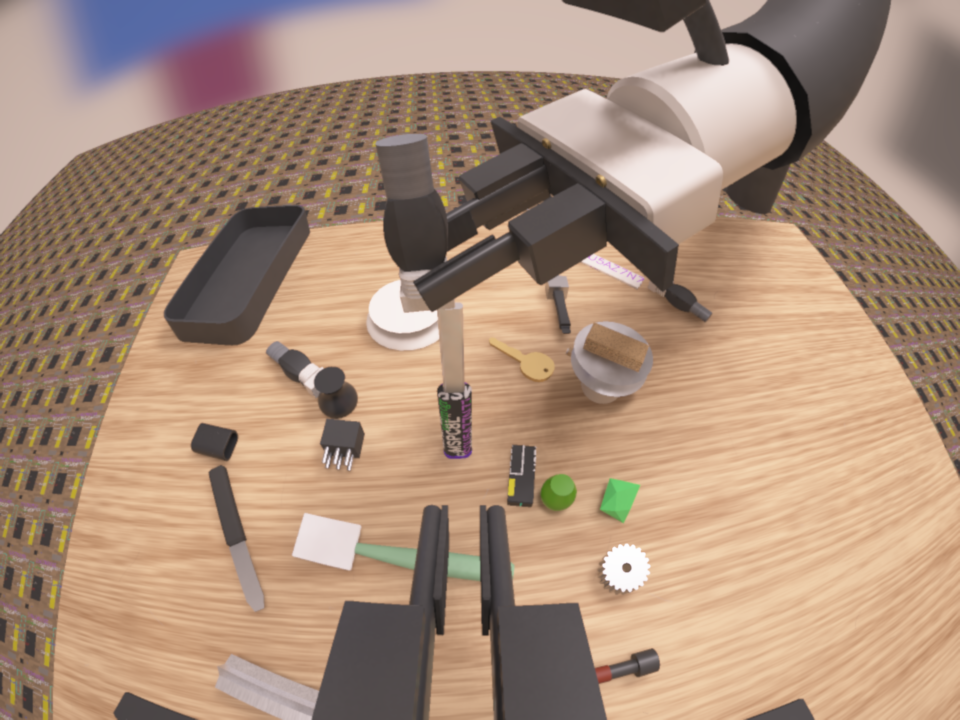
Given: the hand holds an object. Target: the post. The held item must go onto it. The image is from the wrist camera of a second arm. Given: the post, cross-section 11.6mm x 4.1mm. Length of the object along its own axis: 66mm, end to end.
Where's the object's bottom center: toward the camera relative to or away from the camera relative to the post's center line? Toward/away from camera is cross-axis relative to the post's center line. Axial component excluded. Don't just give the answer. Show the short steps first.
Bottom at [429, 300], post at [449, 306]
Gap along the axis ≈ 15.7 mm
Pushed straight on, it lands at [432, 327]
Its miss has a component of 20.1 px toward the camera
Scale that way ≈ 1.68 px/mm
Offset = 20.1 / 1.68 = 12.0 mm
Final answer: Toward
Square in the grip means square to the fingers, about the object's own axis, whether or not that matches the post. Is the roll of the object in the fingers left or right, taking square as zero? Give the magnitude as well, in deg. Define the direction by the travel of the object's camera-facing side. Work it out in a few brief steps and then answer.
Across its bottom, its midline runs from [404, 302] to [455, 297]
Square in the fingers, that would run from [405, 309] to [452, 291]
So it's rolled about 24° left
Final answer: Left, 24 deg
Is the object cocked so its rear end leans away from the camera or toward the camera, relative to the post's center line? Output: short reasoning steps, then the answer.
Bottom at [429, 300]
50 mm back along its center line: [408, 186]
If it were straight, that would be at [419, 187]
The difference has a component of 2.4 px away from the camera
At about 1.47 px/mm, that's 2.4 / 1.47 = 1.6 mm
Its rear end leans asin(1.6 / 50) = 2° that way, so its bottom points toward the camera
Final answer: Away
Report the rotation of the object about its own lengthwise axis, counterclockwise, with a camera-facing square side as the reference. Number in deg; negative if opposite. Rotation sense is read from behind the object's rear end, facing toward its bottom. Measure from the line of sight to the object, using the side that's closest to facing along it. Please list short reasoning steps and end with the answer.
Across its bottom, its midline runs from [404, 302] to [455, 297]
Square to the camera, that would run from [404, 305] to [454, 295]
So it's rolled about 8° clockwise
Final answer: -8
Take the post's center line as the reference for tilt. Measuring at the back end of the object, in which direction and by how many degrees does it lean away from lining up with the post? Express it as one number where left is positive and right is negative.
+4°
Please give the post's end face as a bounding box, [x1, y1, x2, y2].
[436, 302, 462, 309]
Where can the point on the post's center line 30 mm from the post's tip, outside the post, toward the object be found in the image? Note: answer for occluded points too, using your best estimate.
[447, 251]
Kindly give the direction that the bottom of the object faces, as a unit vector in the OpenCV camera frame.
[0.06, 0.64, 0.76]
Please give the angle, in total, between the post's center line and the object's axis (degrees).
5 deg
